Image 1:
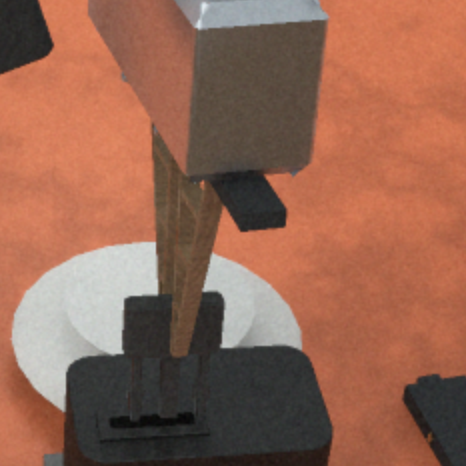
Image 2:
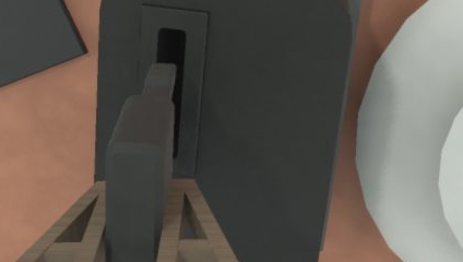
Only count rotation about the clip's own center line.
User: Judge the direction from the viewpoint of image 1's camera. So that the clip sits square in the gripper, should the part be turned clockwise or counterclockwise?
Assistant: counterclockwise
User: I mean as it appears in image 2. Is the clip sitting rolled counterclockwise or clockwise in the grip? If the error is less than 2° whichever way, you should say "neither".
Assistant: clockwise
